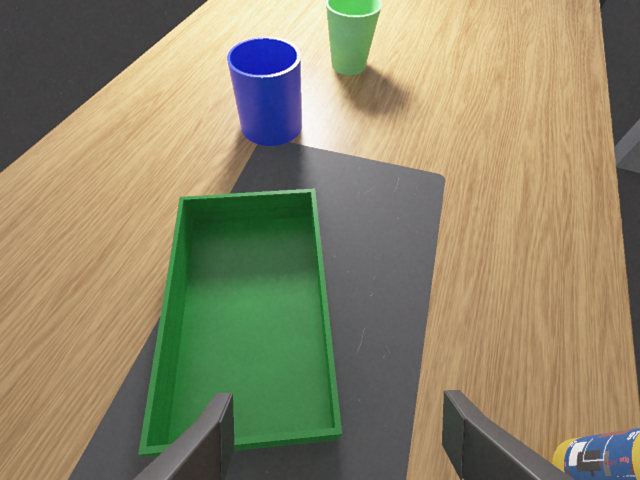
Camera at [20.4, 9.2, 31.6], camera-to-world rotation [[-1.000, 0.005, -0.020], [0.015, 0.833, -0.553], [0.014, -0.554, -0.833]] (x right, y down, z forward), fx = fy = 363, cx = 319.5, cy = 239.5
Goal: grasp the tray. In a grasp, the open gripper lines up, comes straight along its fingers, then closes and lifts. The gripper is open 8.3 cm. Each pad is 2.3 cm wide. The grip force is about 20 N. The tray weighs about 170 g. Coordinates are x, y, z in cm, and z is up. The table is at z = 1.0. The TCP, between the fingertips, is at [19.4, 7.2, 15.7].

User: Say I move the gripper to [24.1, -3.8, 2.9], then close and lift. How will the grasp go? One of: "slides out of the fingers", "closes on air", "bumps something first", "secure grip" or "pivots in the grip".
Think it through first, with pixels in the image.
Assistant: Open fingertips: [221, 299] and [319, 298]
Their height above the table: 1.9 cm
Way in: a finger hits the tray at [325, 327].
Answer: bumps something first

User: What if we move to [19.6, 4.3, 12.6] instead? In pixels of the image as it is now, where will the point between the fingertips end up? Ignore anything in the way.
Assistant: [330, 364]
